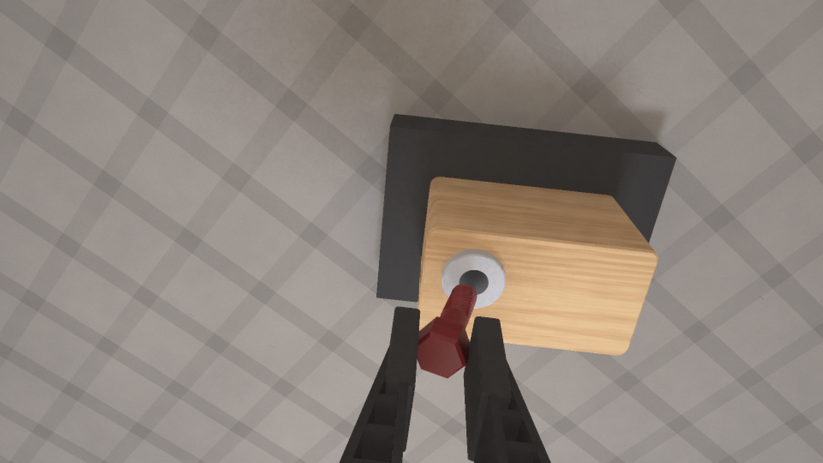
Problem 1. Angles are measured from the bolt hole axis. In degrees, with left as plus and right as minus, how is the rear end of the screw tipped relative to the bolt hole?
+14°
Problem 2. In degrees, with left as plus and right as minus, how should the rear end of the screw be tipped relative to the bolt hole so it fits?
-14°
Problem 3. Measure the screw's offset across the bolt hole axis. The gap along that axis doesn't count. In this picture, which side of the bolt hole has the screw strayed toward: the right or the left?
It has strayed toward the left.
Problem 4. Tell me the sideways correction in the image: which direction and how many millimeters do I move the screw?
Right, 3 mm
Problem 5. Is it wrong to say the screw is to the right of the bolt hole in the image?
Yes
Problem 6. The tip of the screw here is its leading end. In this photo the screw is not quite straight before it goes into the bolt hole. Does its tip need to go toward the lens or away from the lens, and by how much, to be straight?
Toward the lens, 2°
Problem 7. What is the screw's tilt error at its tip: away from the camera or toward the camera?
The tip is off by 2° away from the camera.
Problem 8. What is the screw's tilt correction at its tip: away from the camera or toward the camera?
The tip needs 2° toward the camera.
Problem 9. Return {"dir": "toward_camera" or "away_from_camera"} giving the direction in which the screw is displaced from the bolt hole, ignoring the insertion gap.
{"dir": "away_from_camera"}
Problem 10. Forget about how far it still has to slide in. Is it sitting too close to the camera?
No
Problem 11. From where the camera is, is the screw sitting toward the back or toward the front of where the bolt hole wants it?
back
